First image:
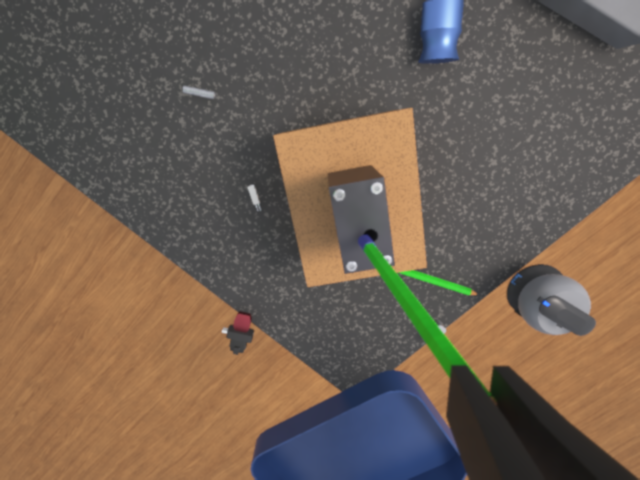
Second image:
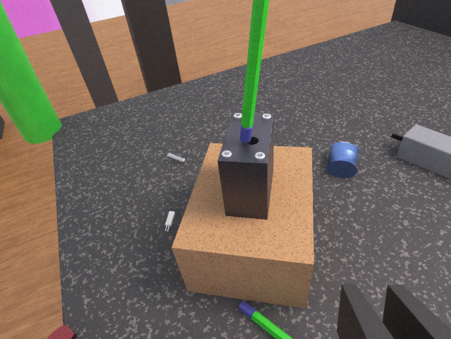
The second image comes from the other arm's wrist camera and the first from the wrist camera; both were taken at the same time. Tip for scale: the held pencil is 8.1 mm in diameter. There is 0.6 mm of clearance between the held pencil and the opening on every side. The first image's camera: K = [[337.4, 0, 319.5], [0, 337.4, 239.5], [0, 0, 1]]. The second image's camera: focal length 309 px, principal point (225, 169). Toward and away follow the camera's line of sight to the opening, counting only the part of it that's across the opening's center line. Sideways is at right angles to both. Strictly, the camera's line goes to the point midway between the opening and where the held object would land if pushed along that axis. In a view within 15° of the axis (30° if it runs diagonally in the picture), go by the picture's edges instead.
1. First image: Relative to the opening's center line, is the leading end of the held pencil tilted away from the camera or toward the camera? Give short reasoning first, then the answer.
Leading end at (363, 240)
50 mm back along its center line: (390, 277)
If it were straight, that would be at (375, 274)
The difference has a component of 7.8 px away from the camera
At about 1.82 px/mm, that's 7.8 / 1.82 = 4.3 mm
Its tail end leans asin(4.3 / 50) = 5° that way, so its leading end points toward the camera
Final answer: toward
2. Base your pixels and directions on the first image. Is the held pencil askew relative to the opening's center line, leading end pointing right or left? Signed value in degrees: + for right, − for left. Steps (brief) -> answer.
Leading end at (363, 240)
50 mm back along its center line: (390, 277)
If it were straight, that would be at (375, 274)
The difference has a component of 13.5 px right
At about 2.05 px/mm, that's 13.5 / 2.05 = 6.6 mm
Its tail end leans asin(6.6 / 50) = 8° that way, so its leading end points left
Final answer: -8
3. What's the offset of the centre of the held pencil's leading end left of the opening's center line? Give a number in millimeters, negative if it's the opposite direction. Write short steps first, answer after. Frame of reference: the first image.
Leading end at (363, 240), opening at (370, 236)
Gap along the axis ≈ 1.5 mm
Pushed straight in, it lands at (363, 239)
Its miss has a component of 7.9 px left
Scale that way ≈ 1.59 px/mm
Offset = 7.9 / 1.59 = 5.0 mm
Final answer: 5.0
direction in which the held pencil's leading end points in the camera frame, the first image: [-0.14, -0.36, 0.92]
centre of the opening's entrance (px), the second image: (252, 140)
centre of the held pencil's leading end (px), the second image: (245, 139)
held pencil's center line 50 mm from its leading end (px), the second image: (252, 76)
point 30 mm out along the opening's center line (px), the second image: (250, 103)
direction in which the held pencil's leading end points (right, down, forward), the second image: [-0.04, 0.68, 0.73]
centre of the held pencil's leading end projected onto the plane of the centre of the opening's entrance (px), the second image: (245, 141)
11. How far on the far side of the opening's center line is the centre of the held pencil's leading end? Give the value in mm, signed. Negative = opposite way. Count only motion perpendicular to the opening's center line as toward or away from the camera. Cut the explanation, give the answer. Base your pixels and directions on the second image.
-0.7
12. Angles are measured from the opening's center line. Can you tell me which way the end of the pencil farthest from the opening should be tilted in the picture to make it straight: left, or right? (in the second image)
Left
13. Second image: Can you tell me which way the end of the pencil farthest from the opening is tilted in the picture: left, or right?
Right
